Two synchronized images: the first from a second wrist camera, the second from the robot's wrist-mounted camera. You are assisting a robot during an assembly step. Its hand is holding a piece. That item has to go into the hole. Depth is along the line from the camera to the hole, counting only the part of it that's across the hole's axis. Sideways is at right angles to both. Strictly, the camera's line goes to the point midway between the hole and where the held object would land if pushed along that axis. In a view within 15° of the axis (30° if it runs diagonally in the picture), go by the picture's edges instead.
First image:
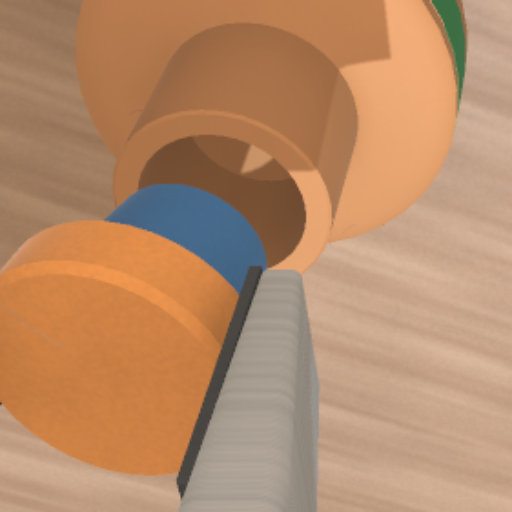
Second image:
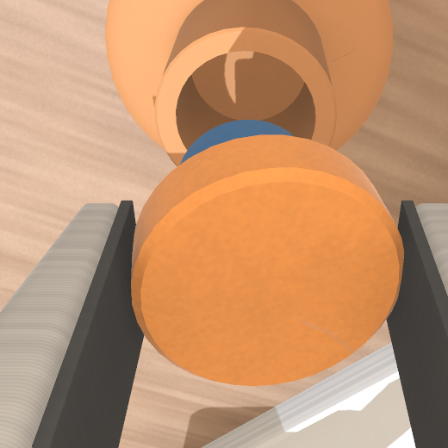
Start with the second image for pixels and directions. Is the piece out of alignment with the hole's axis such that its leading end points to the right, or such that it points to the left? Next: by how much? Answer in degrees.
8° left
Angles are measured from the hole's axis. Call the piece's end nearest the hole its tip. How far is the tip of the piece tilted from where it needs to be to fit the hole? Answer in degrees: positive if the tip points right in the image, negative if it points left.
-8°
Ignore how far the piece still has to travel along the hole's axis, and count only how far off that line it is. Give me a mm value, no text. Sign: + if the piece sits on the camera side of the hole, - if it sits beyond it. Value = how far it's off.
-3
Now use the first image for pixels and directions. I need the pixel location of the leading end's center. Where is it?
x=191, y=250
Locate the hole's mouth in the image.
x=222, y=207
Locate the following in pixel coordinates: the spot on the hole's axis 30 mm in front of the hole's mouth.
x=164, y=353
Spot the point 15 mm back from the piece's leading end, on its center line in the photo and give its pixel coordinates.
x=140, y=325
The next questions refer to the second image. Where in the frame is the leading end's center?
x=245, y=182
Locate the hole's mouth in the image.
x=245, y=120
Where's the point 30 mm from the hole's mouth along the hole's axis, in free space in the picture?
x=239, y=227
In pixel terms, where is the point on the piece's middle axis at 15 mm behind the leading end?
x=260, y=243
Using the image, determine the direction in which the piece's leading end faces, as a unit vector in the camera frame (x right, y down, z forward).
[-0.15, -0.56, 0.82]
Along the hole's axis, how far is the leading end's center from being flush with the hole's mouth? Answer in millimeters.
14 mm
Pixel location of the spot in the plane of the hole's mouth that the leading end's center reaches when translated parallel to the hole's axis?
x=247, y=137
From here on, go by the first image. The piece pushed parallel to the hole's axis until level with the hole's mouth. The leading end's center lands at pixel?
x=217, y=187
